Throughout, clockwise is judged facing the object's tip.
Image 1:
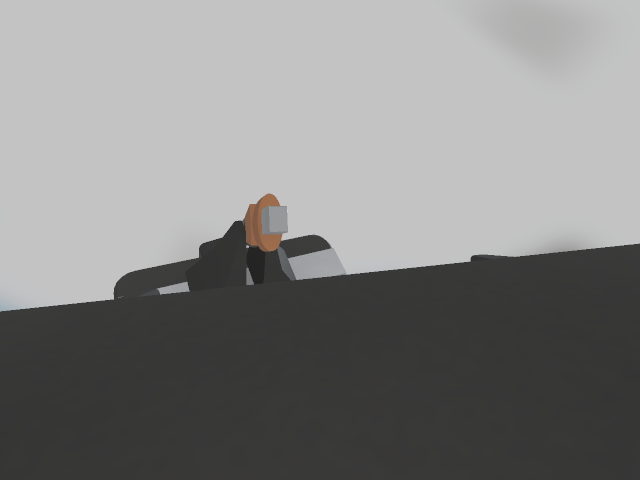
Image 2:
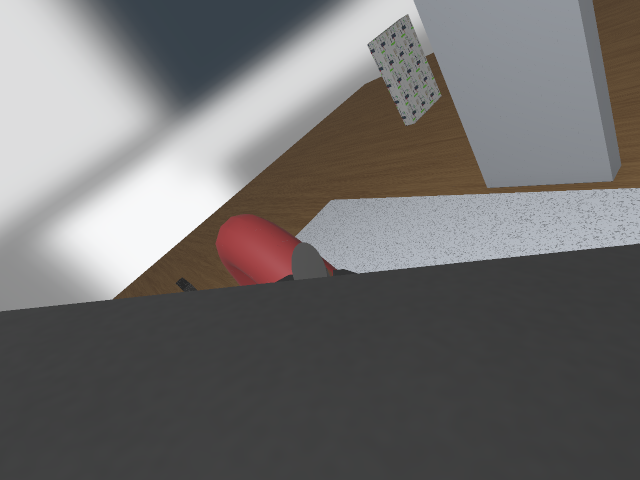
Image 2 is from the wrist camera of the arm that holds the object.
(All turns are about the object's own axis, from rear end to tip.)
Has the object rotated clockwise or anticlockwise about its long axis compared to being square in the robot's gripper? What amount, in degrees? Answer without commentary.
10° clockwise
